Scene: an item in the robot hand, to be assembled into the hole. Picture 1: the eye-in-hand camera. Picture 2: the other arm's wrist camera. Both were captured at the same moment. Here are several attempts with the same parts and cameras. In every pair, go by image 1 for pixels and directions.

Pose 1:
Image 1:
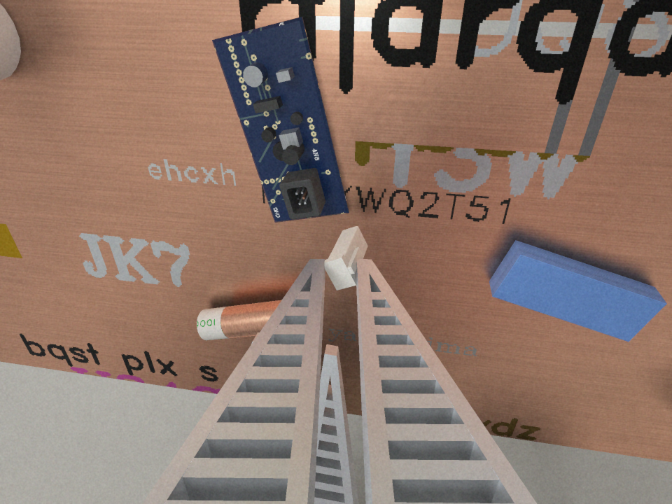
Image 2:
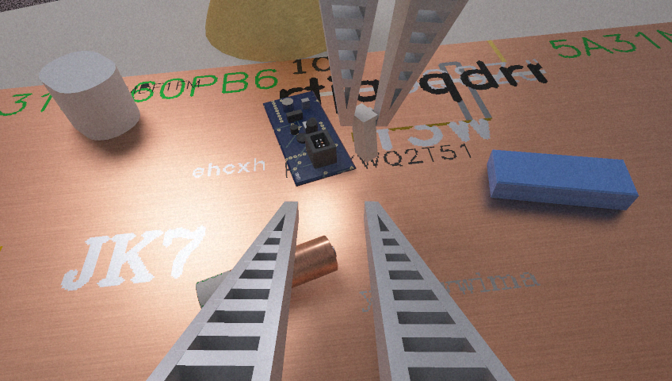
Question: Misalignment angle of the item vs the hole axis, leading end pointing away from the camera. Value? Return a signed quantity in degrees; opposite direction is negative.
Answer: 0
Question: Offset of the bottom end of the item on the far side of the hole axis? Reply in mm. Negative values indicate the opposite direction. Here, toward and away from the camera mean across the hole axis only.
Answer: 6.2
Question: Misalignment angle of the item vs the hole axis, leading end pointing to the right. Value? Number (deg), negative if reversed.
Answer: 5
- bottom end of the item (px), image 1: (355,238)
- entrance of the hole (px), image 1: (299,200)
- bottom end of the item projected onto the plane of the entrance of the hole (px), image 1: (355,237)

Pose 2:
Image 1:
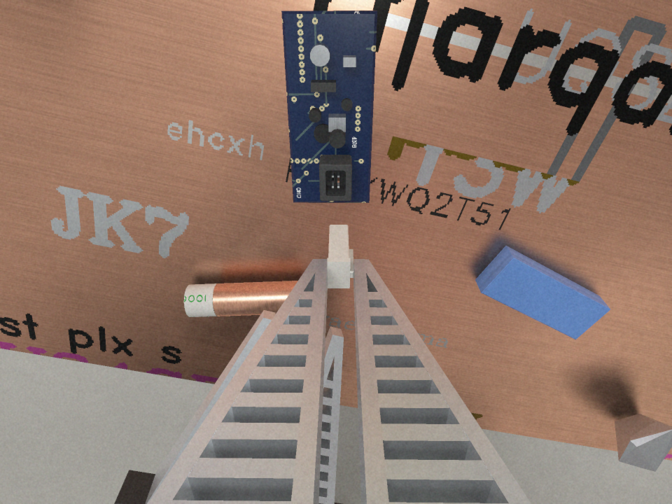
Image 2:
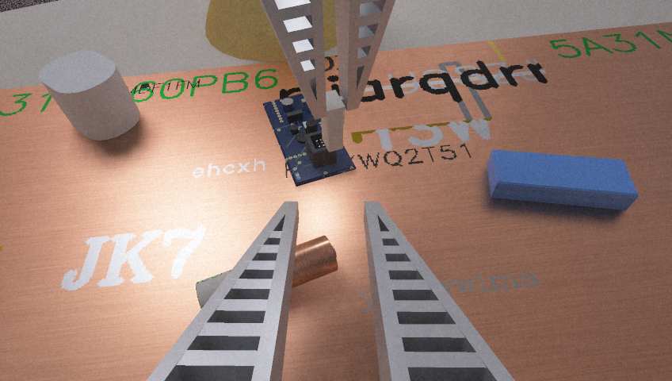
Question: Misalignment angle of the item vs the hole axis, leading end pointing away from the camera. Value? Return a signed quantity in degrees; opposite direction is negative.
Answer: -3
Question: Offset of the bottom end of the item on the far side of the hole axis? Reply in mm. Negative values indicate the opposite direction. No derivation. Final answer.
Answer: 15.0
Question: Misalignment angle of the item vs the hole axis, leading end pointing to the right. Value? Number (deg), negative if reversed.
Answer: 0
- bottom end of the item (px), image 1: (338,235)
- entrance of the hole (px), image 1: (335,183)
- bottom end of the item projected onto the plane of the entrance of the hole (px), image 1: (338,220)

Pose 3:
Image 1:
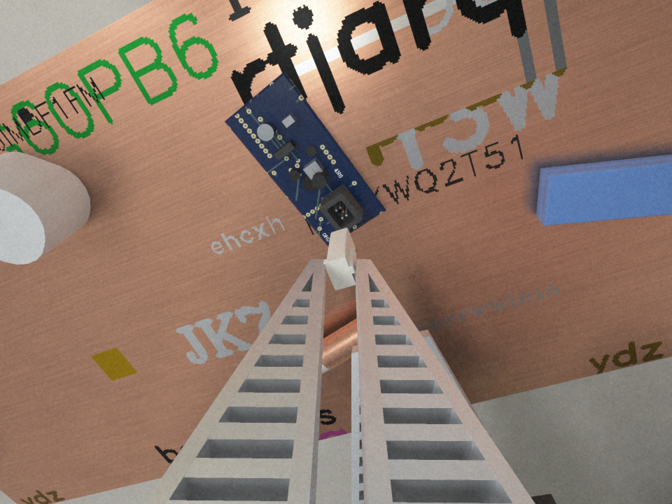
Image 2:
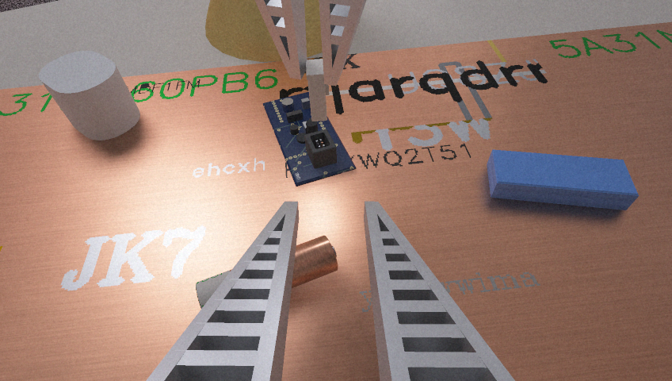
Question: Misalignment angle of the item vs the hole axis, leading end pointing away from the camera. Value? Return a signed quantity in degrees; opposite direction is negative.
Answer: 0
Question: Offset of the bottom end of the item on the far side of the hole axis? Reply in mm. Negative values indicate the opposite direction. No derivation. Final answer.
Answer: 2.4
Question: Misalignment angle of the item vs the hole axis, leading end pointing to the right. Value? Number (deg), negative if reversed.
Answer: 0
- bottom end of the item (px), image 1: (343,240)
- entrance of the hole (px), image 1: (341,214)
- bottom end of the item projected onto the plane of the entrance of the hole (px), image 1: (345,220)

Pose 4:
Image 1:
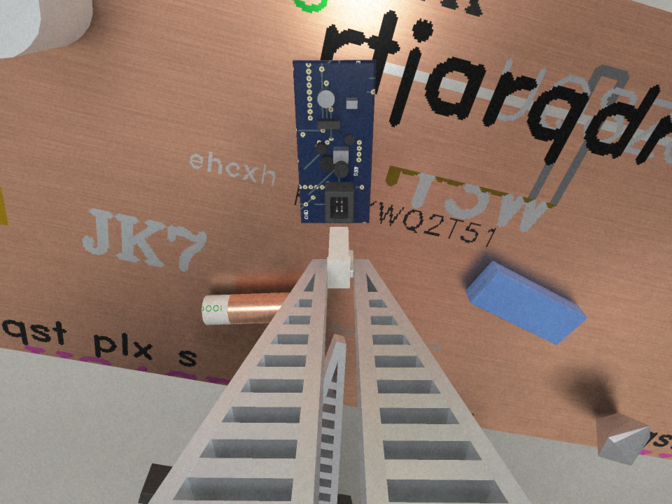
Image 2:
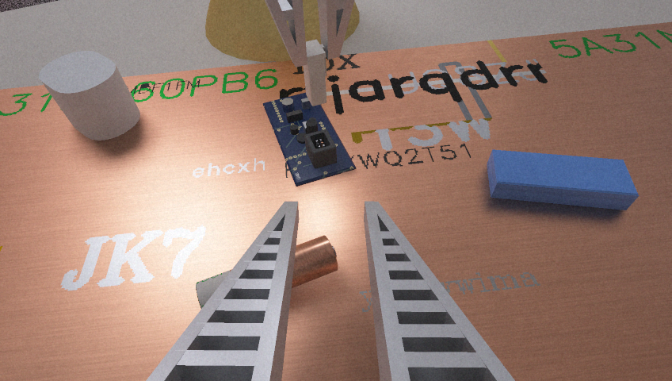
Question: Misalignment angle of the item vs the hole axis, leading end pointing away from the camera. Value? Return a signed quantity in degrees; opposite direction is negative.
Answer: 0
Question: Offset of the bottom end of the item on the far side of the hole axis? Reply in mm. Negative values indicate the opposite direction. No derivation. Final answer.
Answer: 0.0
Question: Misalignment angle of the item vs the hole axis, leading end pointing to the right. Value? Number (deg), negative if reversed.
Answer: 0
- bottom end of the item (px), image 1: (339,237)
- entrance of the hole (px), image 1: (339,208)
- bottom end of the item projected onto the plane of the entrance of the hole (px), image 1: (339,208)

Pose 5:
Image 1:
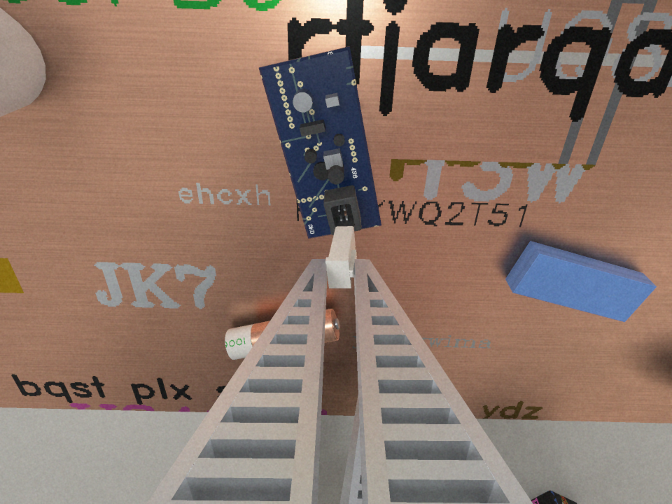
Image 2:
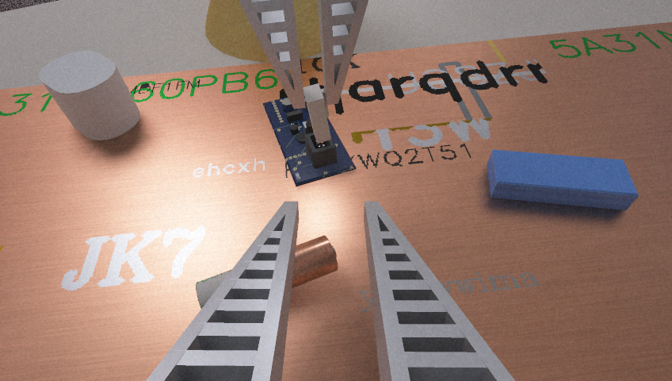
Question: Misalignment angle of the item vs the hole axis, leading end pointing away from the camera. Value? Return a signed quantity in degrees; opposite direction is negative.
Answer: 0
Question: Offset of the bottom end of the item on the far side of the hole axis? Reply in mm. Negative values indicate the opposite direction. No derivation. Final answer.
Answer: 4.4
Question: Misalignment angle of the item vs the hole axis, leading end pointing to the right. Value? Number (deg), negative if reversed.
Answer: 6
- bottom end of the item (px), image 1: (345,237)
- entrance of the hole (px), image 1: (342,217)
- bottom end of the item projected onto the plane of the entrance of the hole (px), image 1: (345,227)

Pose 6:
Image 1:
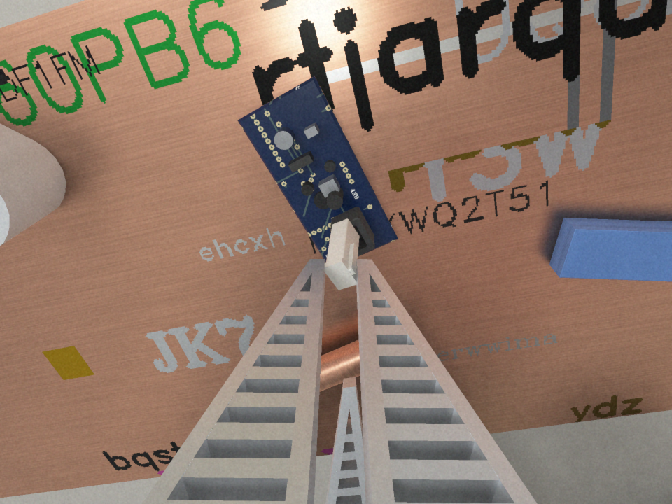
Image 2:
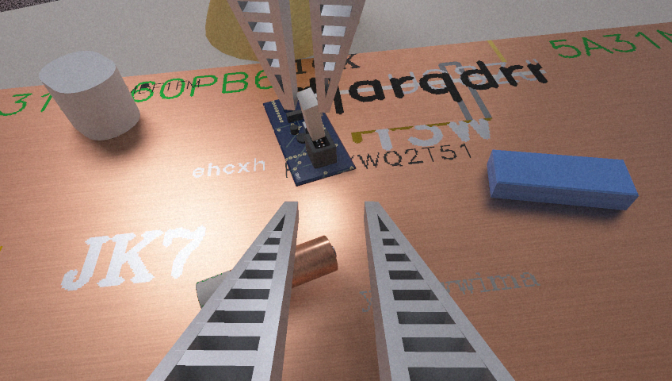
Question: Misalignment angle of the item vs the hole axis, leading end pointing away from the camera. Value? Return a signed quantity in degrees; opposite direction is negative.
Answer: -12
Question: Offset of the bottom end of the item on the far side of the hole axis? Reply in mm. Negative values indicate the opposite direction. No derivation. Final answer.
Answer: -4.3
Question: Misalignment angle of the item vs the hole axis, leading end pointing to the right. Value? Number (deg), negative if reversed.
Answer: 3
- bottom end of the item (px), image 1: (346,230)
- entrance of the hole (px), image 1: (352,239)
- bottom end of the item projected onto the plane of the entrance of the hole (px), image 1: (346,228)
